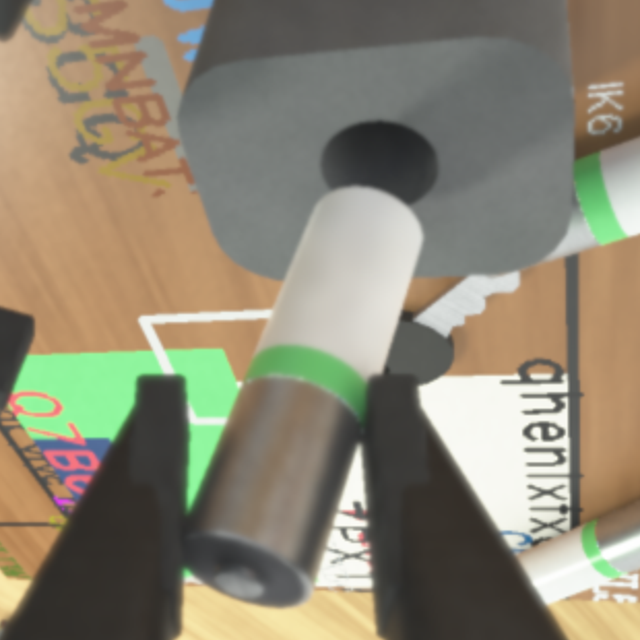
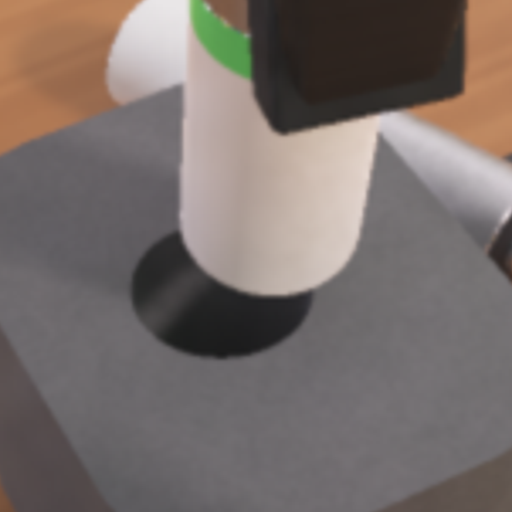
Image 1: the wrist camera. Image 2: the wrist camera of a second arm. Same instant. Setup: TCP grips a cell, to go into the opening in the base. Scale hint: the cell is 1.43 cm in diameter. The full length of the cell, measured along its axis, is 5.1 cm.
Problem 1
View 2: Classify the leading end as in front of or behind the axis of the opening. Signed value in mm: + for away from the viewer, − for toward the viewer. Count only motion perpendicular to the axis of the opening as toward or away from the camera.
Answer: +0.5
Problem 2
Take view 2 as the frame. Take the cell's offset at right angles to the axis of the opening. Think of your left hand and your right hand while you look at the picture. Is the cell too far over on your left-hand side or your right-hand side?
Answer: It's too far over on the right-hand side.
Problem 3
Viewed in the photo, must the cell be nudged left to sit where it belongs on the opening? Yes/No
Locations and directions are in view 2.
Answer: Yes
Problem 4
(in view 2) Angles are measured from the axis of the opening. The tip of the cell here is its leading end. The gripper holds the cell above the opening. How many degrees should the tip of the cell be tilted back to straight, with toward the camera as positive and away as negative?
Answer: +9.0°
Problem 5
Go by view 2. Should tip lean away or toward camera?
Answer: toward
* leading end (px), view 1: (367, 228)
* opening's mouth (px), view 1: (379, 167)
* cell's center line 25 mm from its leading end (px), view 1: (312, 378)
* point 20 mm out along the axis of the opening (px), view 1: (366, 280)
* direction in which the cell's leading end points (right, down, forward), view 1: [0.32, -0.74, 0.60]
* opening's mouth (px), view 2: (221, 287)
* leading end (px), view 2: (269, 222)
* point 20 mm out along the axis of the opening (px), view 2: (218, 112)
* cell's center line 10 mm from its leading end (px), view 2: (277, 148)
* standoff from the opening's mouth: 7.4 mm
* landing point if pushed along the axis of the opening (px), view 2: (268, 282)
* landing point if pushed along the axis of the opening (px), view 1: (371, 189)
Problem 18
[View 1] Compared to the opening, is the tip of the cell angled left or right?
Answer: Right.
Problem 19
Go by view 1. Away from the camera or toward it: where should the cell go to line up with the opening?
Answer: Toward it
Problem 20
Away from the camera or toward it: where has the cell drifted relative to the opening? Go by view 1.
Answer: Away from it
